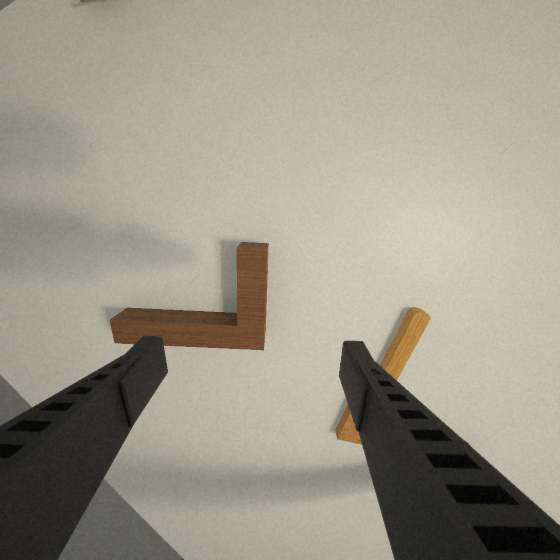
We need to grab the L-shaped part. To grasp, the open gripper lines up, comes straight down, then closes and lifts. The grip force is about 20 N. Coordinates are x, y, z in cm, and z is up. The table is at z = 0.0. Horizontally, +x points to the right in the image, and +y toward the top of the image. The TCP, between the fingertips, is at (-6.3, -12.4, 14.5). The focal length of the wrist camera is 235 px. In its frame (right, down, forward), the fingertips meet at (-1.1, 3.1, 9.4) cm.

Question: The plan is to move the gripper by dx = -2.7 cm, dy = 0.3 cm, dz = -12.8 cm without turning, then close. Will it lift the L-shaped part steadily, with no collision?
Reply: Yes.

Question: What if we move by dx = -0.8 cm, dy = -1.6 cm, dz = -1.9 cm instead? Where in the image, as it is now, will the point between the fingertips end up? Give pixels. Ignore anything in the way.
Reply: (242, 360)

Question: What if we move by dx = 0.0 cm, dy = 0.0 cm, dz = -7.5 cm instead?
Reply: (265, 288)

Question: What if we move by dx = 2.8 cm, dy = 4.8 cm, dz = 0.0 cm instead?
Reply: (330, 236)

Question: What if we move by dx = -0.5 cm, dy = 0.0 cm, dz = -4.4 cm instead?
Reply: (252, 308)
